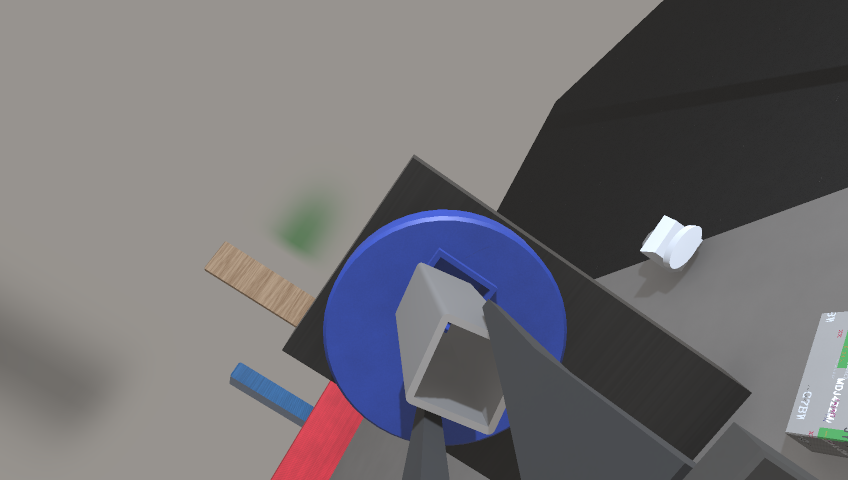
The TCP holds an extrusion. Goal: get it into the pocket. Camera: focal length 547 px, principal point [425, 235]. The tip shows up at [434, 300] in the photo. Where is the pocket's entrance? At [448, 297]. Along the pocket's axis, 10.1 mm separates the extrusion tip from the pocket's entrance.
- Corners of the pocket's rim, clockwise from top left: [440, 256], [490, 290], [455, 336], [406, 304]
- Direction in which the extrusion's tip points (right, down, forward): [-0.08, -0.10, 0.99]
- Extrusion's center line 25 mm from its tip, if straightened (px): [435, 318]
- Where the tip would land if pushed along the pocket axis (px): [433, 294]
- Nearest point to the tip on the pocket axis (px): [449, 303]
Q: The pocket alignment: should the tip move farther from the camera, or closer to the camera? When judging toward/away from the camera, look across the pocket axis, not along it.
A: Farther
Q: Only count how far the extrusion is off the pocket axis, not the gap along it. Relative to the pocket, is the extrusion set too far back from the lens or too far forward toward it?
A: Too far forward toward the lens, 2.5 mm.
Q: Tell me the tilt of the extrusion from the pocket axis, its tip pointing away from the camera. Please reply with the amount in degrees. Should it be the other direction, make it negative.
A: 5.8
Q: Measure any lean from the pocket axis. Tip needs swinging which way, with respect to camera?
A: Toward the camera.
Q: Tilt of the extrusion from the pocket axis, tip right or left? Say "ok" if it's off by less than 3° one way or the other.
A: Left
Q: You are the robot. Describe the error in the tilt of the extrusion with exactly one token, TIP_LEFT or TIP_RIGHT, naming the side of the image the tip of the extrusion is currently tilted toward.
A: TIP_LEFT
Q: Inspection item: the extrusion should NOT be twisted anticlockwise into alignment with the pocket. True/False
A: True
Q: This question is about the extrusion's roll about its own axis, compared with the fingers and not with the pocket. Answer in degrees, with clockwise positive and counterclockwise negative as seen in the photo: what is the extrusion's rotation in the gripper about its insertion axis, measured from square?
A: -10.1°
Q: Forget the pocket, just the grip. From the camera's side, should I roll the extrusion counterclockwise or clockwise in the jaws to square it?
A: clockwise
